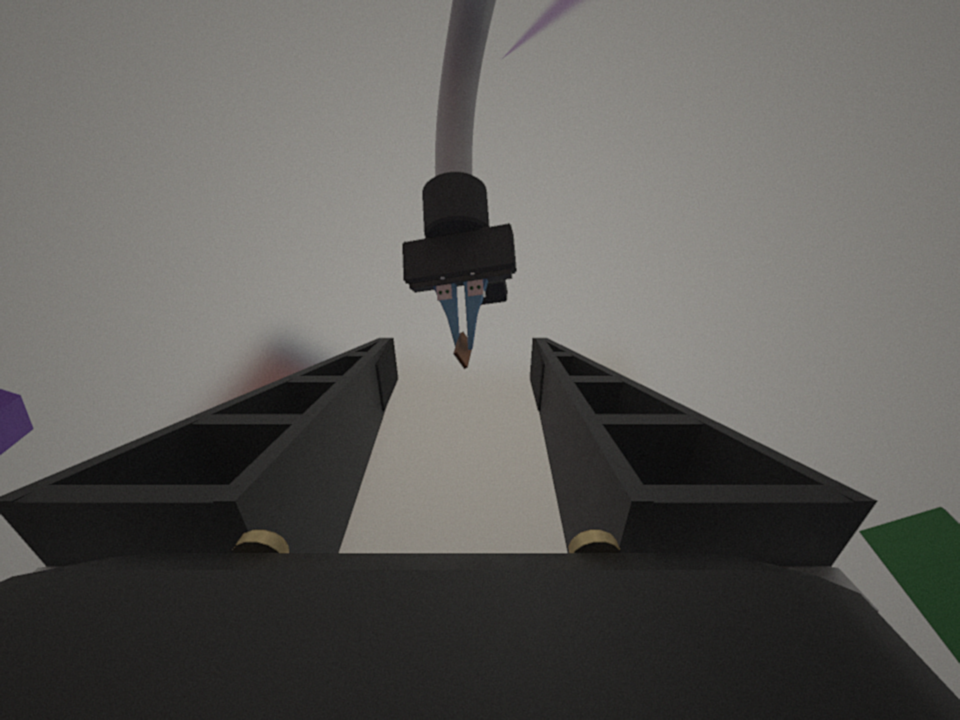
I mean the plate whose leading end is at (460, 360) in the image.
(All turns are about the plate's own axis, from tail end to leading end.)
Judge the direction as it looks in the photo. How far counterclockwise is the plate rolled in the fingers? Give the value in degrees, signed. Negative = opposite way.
21.2

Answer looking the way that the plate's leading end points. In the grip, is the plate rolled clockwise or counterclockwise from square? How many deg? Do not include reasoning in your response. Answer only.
Clockwise, 21.2°

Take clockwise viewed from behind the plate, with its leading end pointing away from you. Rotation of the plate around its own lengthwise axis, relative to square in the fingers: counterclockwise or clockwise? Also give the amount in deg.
Clockwise, 21.2°
